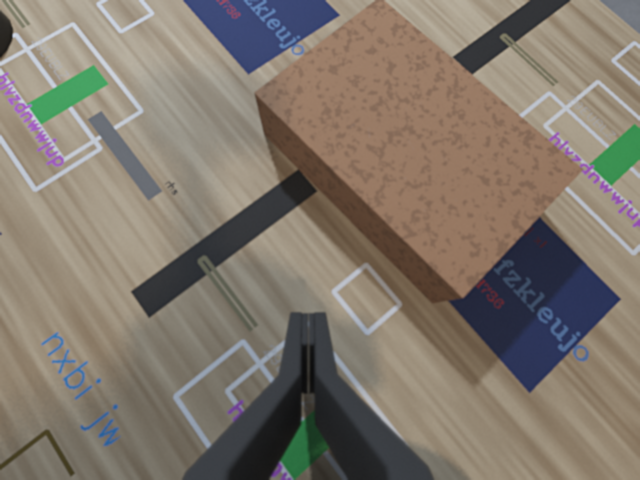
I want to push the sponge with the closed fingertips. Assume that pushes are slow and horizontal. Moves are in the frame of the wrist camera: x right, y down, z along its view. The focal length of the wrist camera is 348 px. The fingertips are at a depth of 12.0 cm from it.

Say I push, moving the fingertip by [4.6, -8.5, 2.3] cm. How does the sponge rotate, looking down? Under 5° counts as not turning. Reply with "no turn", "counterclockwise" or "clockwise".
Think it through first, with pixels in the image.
The push goes from [308, 337] to [421, 115].
In the image, it goes mostly up.
The center of mass is at [406, 149]. Projected to the push's height, it's at [408, 145].
The push's line passes through the center of mass.
Pushing up, through the center of mass, slides it with almost no turn.
Answer: no turn

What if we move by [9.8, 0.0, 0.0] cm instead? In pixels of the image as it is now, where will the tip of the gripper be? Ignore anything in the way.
[590, 337]

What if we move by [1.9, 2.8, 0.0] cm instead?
[362, 418]

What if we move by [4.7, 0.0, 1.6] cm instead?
[428, 325]

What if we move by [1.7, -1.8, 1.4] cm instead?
[353, 280]

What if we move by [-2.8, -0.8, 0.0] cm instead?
[227, 314]
